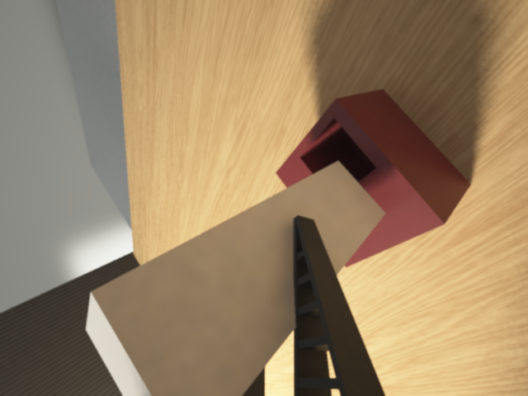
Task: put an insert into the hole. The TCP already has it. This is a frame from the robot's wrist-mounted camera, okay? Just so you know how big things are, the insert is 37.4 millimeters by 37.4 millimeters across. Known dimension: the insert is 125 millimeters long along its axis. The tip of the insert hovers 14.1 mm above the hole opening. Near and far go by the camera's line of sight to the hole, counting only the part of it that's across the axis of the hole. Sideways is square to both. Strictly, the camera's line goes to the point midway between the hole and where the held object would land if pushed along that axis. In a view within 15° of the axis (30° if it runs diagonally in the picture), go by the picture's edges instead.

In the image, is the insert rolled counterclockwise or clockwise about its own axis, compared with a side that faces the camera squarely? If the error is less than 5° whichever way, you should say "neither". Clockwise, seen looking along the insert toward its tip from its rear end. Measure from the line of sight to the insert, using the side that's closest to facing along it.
neither

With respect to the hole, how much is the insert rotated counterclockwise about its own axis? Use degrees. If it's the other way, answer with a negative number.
1.6

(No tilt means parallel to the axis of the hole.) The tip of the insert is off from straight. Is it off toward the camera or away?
away

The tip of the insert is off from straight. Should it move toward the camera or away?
toward
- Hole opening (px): (333, 162)
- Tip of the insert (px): (338, 204)
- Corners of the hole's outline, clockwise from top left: (334, 117), (376, 167), (333, 201), (299, 157)
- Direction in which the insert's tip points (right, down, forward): [0.62, -0.32, 0.71]
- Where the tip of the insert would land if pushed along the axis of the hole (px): (349, 196)
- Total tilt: 7.2°
